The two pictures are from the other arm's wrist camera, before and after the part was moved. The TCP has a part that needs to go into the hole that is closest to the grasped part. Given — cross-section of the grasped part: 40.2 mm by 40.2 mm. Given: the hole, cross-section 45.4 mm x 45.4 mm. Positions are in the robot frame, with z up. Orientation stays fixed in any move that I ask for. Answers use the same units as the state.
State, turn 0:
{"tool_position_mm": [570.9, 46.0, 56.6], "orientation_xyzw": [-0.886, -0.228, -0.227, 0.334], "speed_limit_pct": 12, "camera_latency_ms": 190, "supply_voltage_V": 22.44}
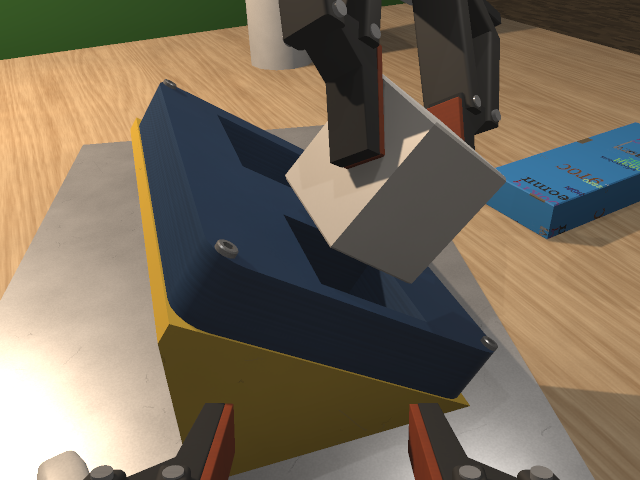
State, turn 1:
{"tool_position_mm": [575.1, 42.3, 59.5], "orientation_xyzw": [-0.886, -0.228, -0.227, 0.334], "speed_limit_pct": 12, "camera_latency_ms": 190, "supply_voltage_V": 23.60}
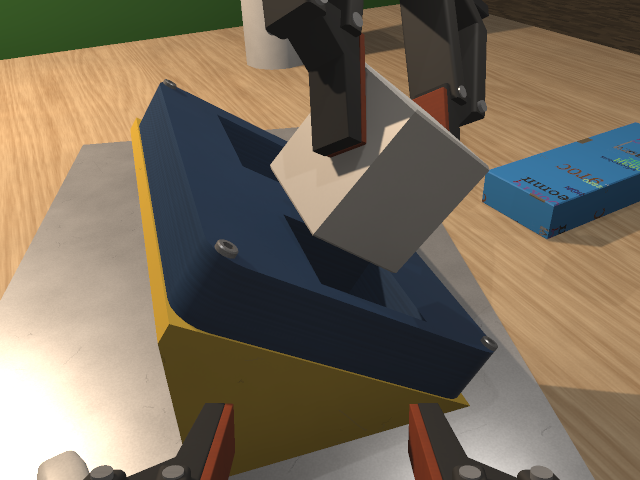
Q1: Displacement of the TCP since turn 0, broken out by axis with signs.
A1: [4.2, -3.7, 2.9]
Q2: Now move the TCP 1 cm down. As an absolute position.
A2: [575.1, 42.3, 49.5]
